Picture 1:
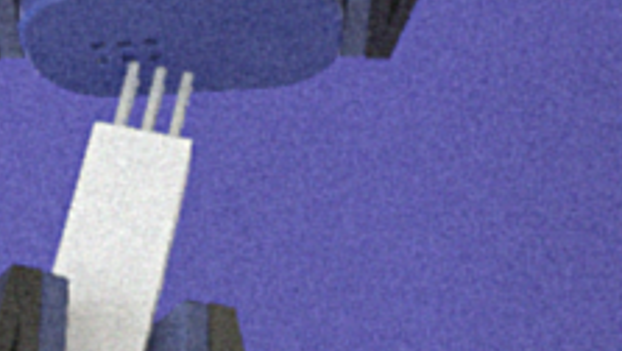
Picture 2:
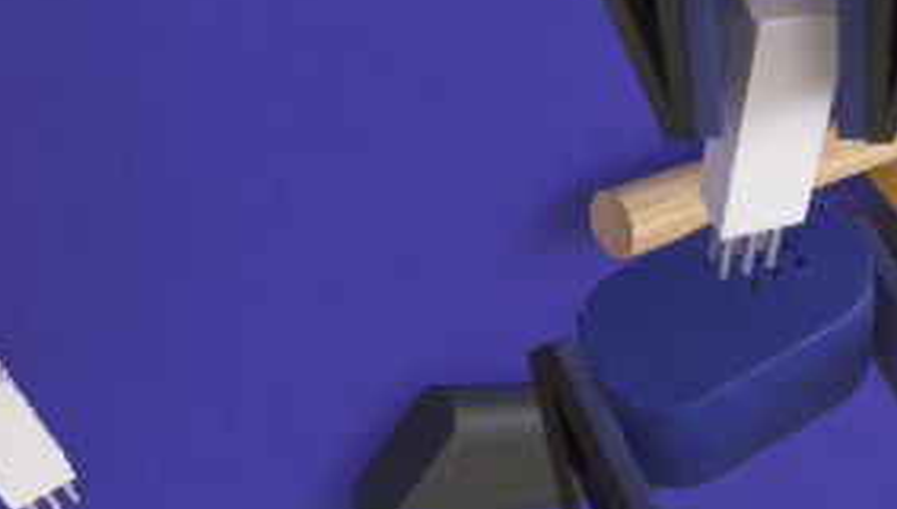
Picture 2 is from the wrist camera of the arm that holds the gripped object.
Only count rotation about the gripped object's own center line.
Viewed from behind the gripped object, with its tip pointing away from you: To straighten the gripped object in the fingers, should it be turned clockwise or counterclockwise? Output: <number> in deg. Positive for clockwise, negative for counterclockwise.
+25

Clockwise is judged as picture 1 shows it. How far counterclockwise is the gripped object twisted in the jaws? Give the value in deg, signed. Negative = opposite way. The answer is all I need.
+25

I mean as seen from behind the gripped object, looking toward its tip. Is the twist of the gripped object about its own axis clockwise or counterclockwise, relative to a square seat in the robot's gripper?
Counterclockwise
